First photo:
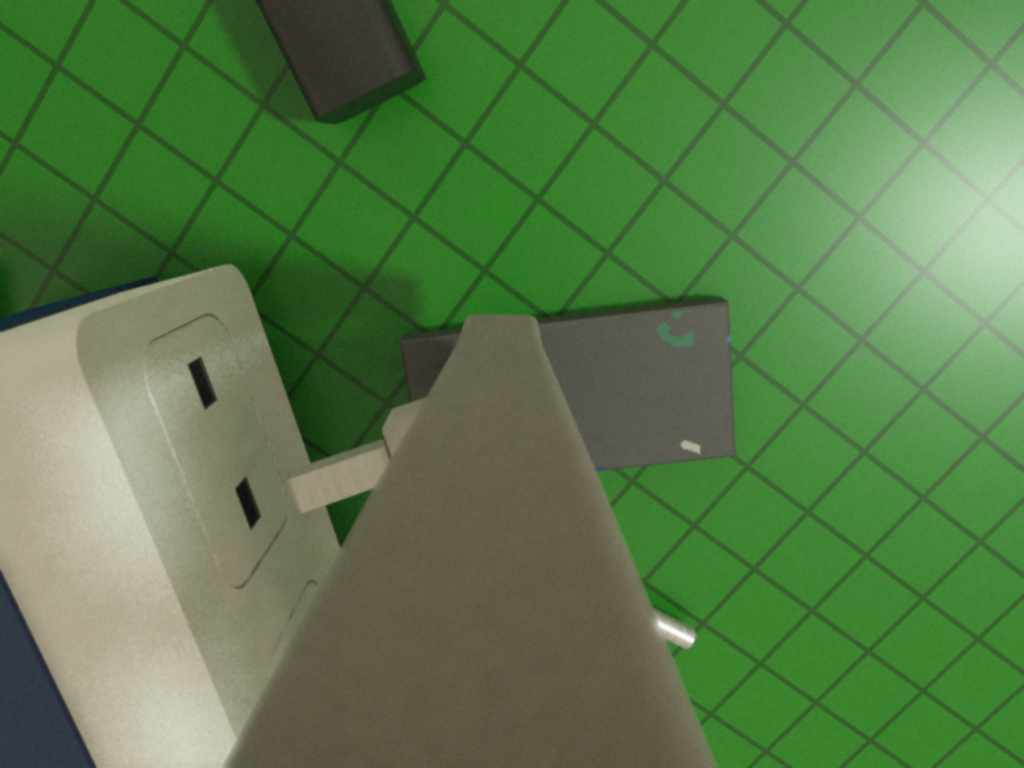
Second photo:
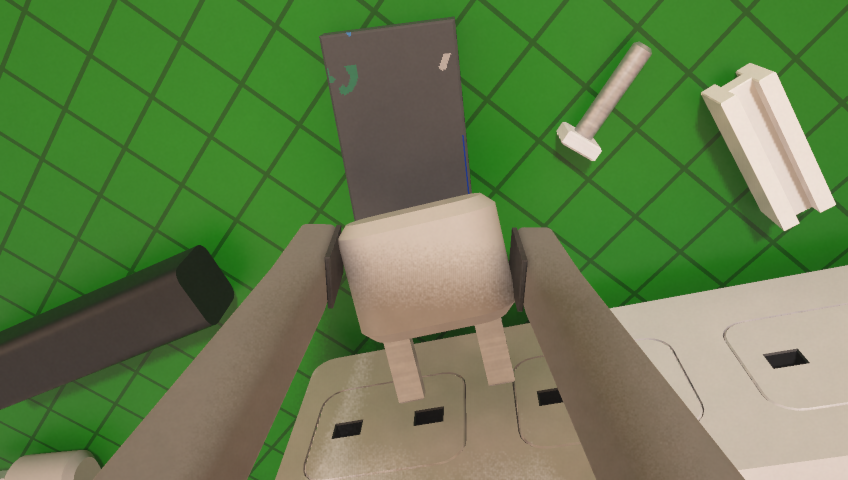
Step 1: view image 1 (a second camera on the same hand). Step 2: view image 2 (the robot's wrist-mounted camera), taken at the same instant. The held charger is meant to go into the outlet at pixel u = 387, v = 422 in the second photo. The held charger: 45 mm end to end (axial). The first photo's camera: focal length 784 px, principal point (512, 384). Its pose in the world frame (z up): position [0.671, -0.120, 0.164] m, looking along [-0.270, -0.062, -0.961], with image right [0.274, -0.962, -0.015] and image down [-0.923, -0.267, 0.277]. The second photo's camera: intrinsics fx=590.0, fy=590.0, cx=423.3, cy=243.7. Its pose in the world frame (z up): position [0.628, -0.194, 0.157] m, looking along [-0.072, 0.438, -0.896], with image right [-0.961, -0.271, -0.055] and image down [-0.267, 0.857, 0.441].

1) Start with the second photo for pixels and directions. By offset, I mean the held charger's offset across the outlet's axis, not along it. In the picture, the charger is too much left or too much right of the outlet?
Too much right

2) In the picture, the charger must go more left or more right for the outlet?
More left

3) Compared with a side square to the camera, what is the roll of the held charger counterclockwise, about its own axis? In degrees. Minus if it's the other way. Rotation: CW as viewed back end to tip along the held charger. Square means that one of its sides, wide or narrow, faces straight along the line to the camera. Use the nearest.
-7

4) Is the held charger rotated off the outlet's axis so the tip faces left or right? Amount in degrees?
Left, 4 degrees

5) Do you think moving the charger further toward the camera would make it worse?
Yes

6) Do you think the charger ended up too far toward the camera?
Yes

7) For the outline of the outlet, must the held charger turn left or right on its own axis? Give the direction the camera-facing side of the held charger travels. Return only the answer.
Left

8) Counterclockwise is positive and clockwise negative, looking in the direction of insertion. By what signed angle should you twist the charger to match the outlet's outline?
-3°

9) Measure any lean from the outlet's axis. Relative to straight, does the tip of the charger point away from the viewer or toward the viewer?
toward

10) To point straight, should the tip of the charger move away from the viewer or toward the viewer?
away
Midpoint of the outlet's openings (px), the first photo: (226, 444)
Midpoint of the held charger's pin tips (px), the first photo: (313, 550)
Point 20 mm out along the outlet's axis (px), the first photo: (340, 416)
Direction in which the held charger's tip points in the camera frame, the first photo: [-0.93, 0.31, -0.19]
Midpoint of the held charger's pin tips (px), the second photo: (457, 390)
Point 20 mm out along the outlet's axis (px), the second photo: (365, 361)
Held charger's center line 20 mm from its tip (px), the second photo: (437, 311)
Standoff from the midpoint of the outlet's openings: 9.5 mm
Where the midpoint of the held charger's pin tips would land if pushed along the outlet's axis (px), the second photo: (465, 419)
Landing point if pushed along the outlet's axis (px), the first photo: (260, 562)
